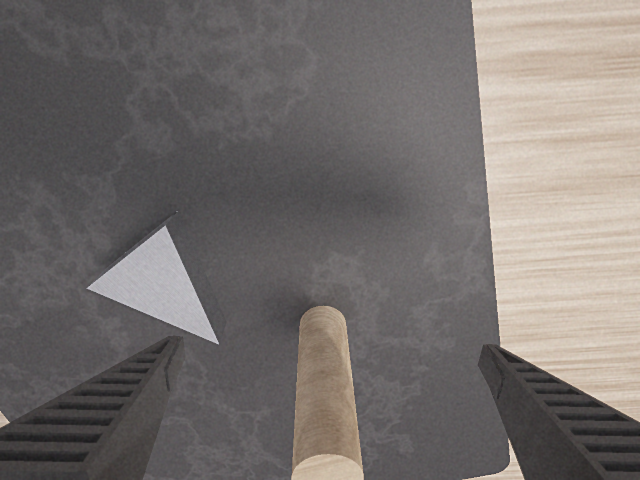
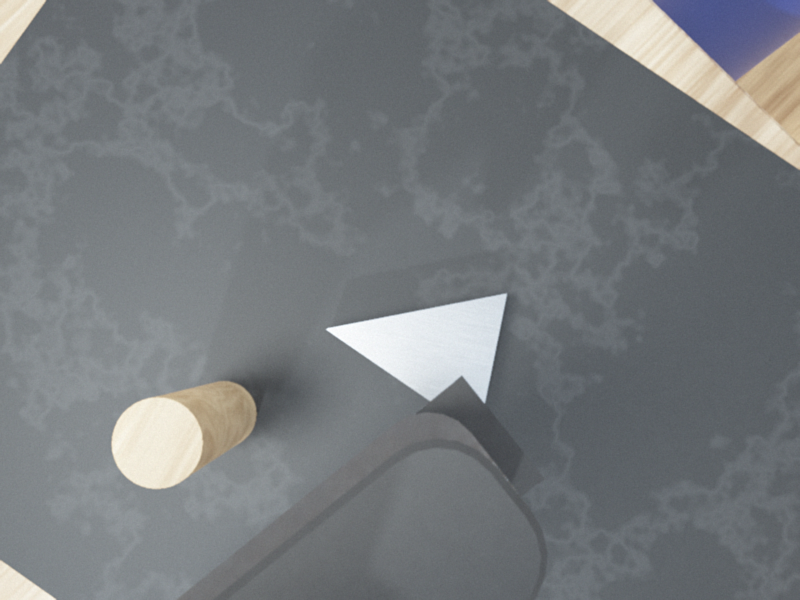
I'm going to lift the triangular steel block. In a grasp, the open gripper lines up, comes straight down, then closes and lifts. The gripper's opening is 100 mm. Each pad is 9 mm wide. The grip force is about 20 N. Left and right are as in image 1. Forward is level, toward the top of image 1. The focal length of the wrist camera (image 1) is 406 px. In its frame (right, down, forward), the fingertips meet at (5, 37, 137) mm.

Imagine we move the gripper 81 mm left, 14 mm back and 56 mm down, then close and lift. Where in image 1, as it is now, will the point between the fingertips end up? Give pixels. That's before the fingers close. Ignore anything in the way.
(159, 296)

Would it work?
No

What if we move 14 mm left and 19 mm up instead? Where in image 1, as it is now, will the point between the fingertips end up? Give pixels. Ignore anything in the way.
(287, 394)

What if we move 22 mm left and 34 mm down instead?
(276, 296)
